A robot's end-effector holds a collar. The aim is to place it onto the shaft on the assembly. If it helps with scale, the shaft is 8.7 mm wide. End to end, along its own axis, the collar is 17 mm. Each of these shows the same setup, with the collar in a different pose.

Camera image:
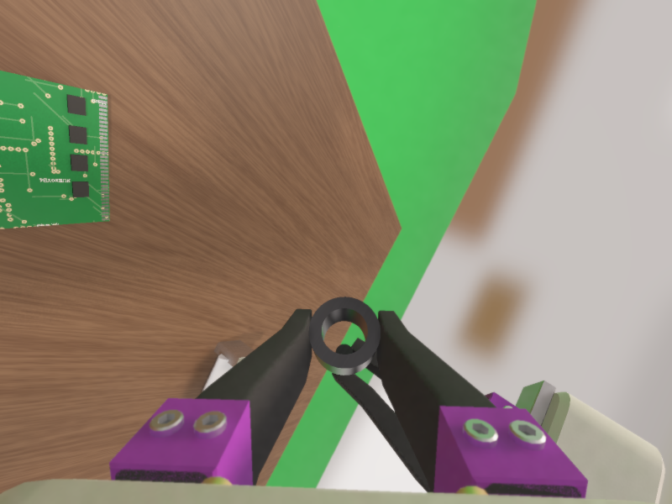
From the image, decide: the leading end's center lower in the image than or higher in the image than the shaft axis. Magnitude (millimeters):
0 mm
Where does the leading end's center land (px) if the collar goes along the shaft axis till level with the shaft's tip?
(344, 352)

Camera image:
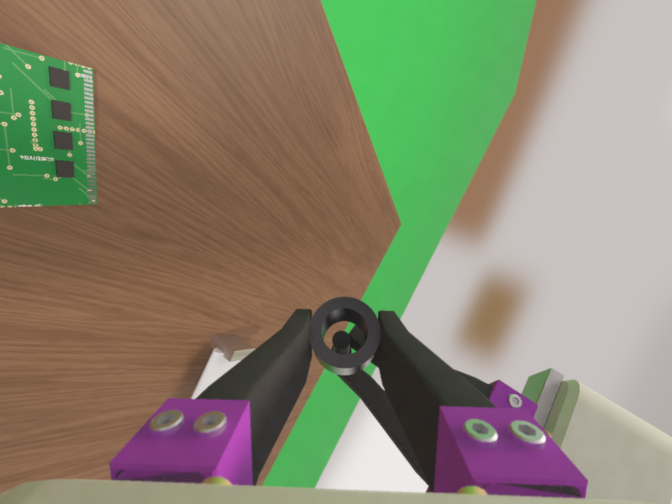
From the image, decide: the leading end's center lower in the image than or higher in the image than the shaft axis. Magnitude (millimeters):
Lower, 4 mm
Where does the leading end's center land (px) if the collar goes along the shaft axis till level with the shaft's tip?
(344, 348)

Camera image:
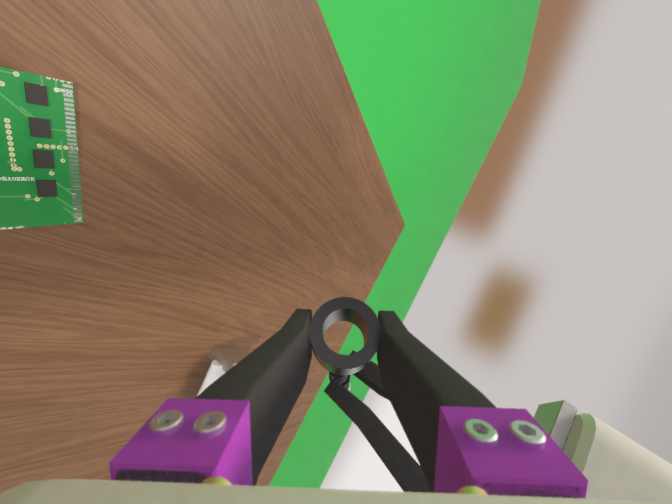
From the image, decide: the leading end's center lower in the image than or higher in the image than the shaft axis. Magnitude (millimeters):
Higher, 9 mm
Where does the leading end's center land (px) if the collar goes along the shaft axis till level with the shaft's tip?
(343, 346)

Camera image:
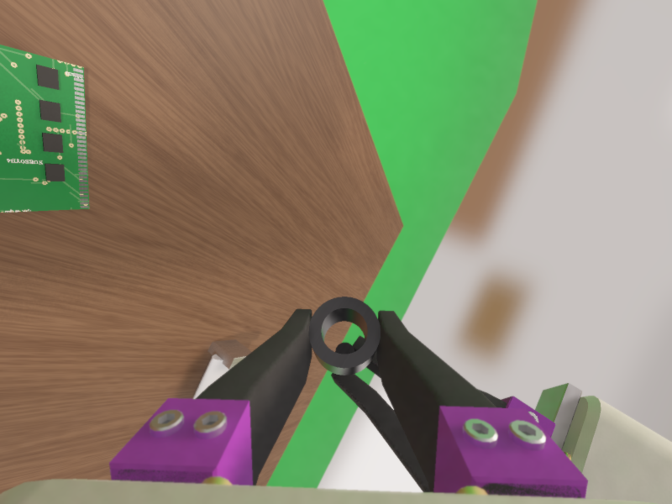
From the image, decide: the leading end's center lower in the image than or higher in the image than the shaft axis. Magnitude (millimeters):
Higher, 3 mm
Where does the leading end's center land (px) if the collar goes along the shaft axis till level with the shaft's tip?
(344, 345)

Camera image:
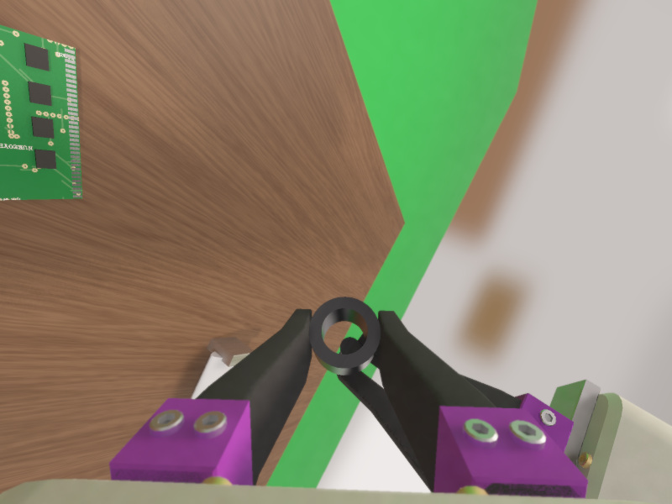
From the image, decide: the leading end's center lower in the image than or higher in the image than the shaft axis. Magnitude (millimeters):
Higher, 2 mm
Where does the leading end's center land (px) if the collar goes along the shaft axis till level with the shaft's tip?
(344, 341)

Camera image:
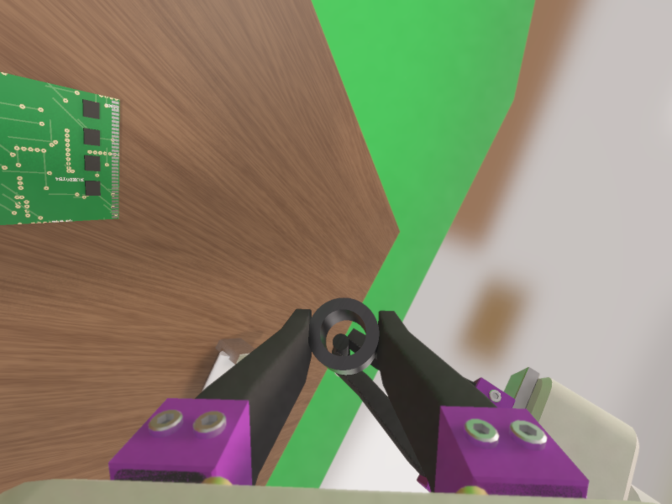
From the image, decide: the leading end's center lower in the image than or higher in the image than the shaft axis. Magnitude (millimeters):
Lower, 7 mm
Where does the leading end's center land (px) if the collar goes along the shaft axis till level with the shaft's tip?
(345, 355)
